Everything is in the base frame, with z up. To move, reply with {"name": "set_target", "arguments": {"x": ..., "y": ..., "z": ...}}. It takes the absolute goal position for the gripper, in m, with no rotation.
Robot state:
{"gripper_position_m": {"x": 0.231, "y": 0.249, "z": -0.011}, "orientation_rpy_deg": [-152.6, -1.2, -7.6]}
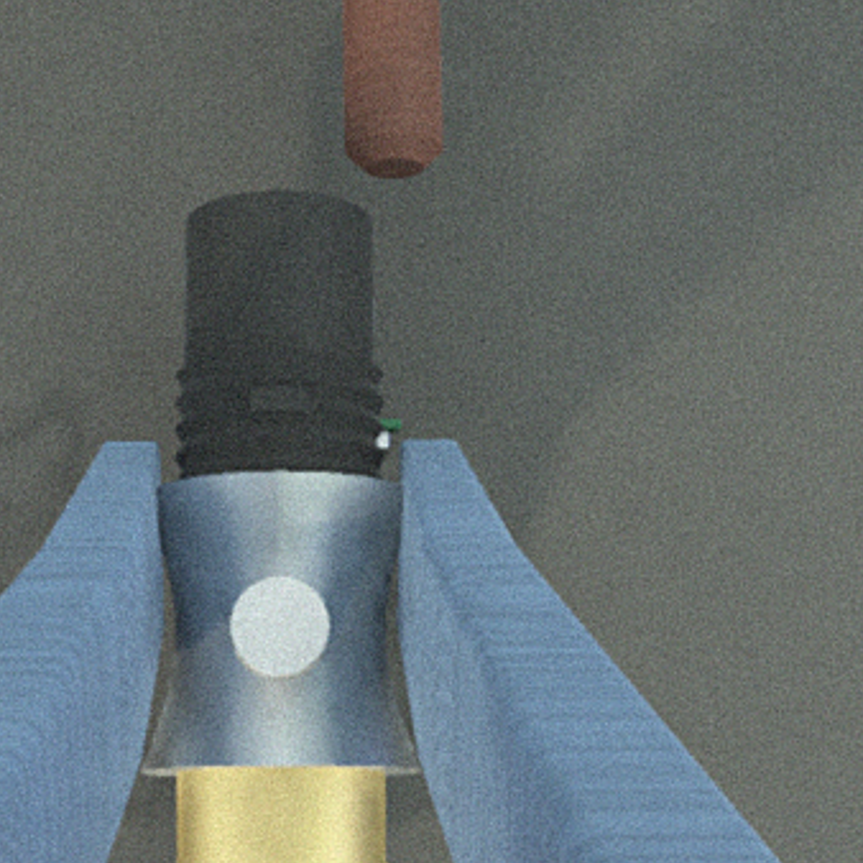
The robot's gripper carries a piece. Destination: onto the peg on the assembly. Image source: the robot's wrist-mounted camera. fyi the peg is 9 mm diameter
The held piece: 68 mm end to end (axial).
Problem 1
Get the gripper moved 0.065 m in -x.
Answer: {"name": "set_target", "arguments": {"x": 0.166, "y": 0.249, "z": -0.011}}
